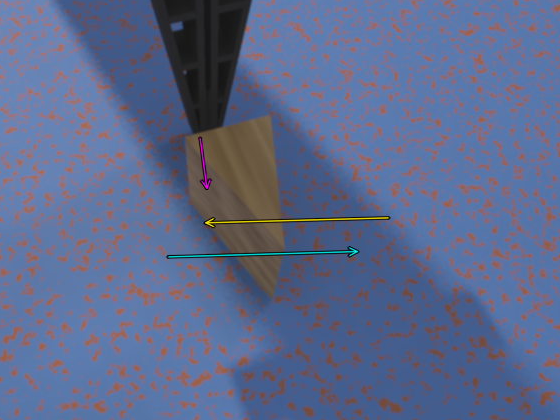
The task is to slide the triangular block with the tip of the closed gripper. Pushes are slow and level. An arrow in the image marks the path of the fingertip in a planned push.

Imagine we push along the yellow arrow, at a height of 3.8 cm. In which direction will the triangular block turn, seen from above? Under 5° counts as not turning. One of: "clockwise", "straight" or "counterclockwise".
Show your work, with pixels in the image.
The push goes from (388, 217) to (205, 222).
In the image, it goes mostly left.
The center of mass is at (242, 197). Projected to the push's height, it's at (244, 172).
The push's line passes below the center of mass.
Pushing left, below the center of mass, turns it clockwise.
Answer: clockwise
